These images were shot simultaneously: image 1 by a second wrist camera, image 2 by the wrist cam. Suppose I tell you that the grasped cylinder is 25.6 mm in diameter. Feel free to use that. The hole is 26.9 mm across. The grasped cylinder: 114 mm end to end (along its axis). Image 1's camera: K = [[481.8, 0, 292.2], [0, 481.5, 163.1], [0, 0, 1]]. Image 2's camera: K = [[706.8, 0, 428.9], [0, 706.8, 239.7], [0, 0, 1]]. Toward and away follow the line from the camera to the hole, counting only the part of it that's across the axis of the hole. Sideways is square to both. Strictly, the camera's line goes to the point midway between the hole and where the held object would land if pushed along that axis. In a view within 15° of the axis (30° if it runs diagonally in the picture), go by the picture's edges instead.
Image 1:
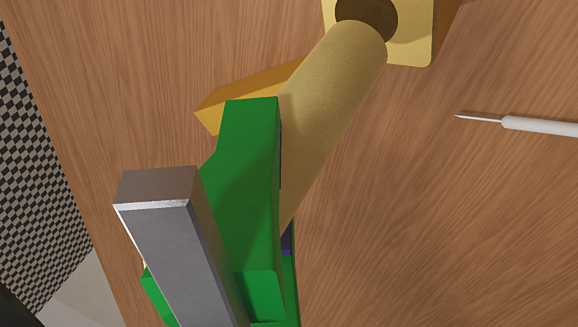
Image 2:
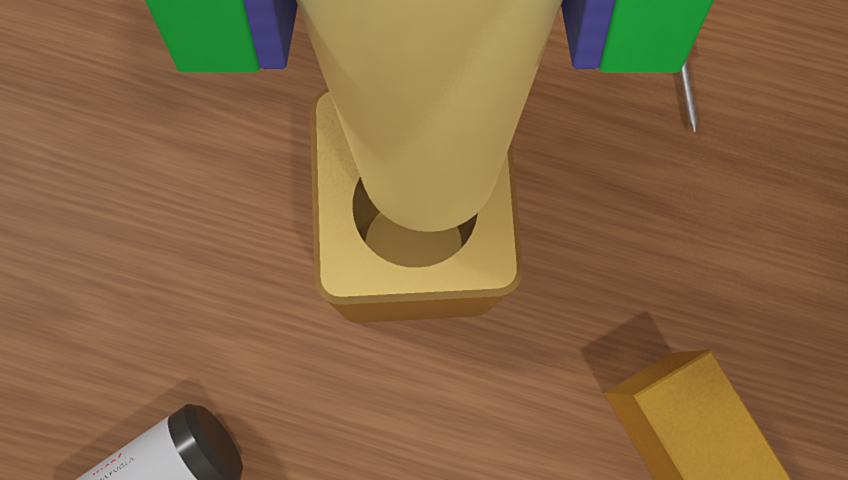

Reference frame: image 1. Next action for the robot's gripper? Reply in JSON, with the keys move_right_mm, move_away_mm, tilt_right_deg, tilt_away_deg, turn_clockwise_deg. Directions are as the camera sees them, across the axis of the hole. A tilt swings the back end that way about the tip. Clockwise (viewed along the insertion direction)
{"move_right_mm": -3.8, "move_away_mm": -0.6, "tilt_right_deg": 2, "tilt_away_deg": 1, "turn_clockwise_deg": 0}
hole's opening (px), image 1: (365, 17)
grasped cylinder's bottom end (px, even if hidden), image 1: (357, 48)
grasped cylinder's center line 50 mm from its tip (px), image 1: (299, 129)
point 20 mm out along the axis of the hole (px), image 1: (347, 44)
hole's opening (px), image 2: (415, 205)
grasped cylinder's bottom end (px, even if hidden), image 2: (429, 167)
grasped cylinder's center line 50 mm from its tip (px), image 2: (429, 51)
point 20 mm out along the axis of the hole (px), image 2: (416, 179)
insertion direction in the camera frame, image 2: [-0.03, 0.19, 0.98]
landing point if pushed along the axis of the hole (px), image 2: (426, 191)
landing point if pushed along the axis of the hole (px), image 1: (372, 23)
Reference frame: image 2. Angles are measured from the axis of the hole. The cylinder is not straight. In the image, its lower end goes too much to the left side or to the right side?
right
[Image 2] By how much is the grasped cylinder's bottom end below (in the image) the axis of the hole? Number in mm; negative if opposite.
-3.0
